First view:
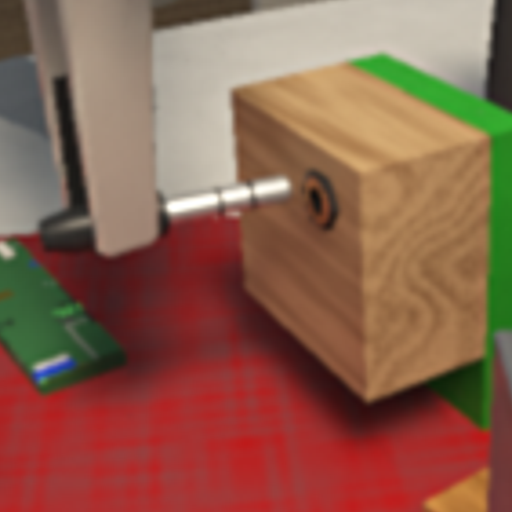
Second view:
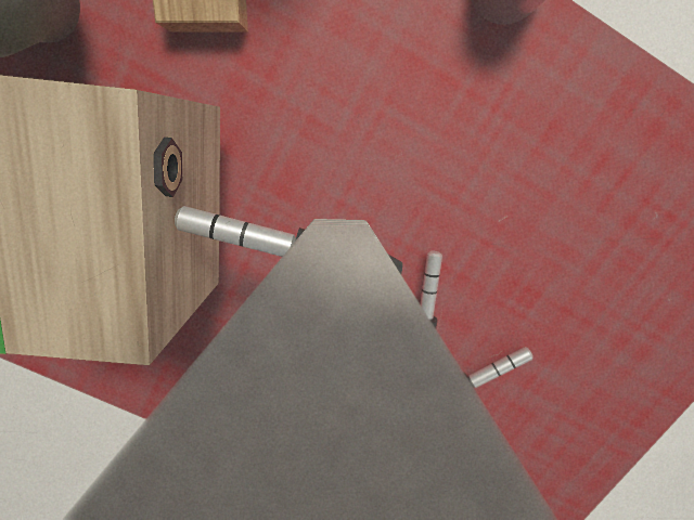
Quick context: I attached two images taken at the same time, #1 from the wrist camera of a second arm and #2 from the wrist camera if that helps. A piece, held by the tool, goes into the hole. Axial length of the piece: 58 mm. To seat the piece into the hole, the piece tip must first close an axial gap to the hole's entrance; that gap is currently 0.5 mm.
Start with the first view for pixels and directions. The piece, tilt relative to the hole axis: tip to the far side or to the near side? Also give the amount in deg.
near side, 9 deg
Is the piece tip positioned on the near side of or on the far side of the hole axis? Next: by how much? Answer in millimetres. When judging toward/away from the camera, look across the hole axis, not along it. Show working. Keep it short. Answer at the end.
The first view: tip at (288, 187), hole at (316, 201)
The second view: tip at (178, 217), hole at (172, 168)
Let g be the gap along the axis, d the offset away from the first view's camera, and s the offset downward in the first view
s ≈ -4.6 mm
In the first view it looks 5.3 mm out along the axis: 0.9 g + 0.43 d = 5.3
In the second view it looks 12.0 mm across the axis (down is positive): 0.82 d - 0.57 s = 12.0
Solving: g = 0.4 mm, d = 11.4 mm
Final answer: far side, 11.4 mm
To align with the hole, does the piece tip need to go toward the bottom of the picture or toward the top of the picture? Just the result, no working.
down
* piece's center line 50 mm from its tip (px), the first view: (76, 229)
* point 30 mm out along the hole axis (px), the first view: (193, 236)
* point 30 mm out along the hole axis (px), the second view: (297, 180)
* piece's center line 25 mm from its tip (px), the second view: (275, 242)
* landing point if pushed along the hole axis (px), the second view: (175, 217)
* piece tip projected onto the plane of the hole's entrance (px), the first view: (290, 187)
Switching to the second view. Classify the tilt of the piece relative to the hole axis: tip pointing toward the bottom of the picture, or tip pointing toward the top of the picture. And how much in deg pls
up, 9 deg
